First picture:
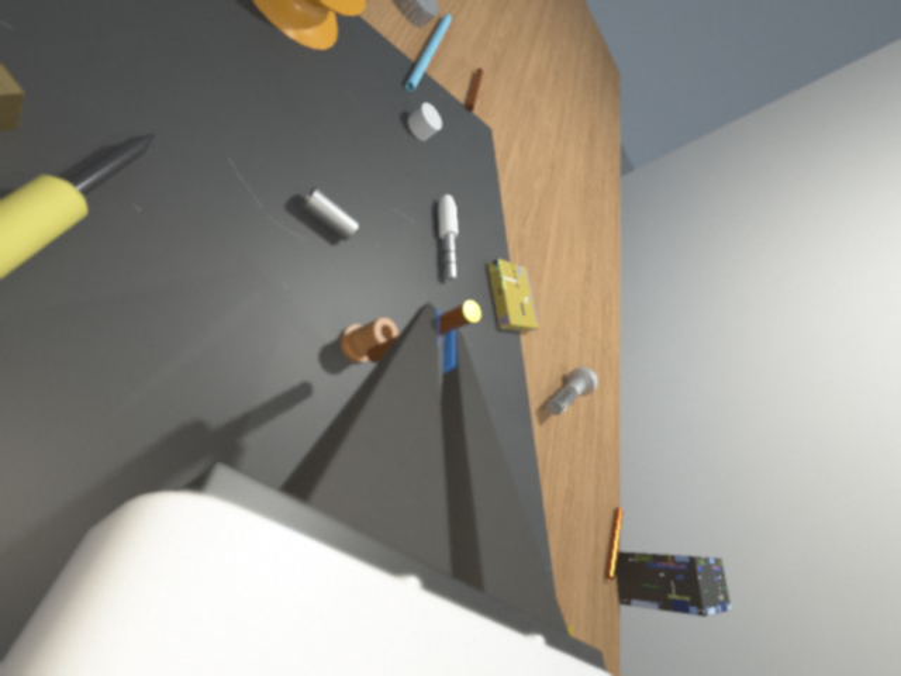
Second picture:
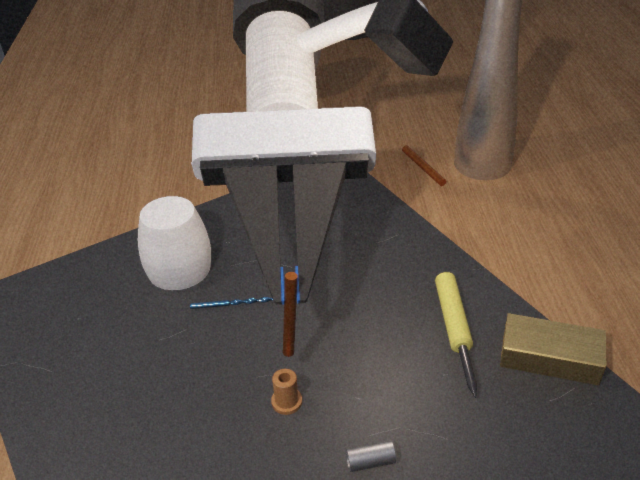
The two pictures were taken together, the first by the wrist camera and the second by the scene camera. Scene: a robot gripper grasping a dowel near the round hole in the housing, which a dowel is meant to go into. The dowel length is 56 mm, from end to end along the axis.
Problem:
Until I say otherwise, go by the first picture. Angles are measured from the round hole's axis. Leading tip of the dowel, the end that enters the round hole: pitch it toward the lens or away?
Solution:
Toward the lens
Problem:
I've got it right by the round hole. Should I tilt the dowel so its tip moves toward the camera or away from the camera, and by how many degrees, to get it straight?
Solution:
Tip toward the camera, 5°
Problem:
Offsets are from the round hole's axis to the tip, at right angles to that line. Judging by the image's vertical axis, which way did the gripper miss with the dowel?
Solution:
Down
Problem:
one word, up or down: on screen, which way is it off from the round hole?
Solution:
down
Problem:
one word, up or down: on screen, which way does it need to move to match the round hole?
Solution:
up
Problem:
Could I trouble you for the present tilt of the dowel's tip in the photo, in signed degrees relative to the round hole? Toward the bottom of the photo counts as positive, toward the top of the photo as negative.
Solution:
+3°
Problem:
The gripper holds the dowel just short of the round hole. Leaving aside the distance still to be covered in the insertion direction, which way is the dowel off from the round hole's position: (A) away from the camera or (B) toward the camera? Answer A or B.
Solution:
B
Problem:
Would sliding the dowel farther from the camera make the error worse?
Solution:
No
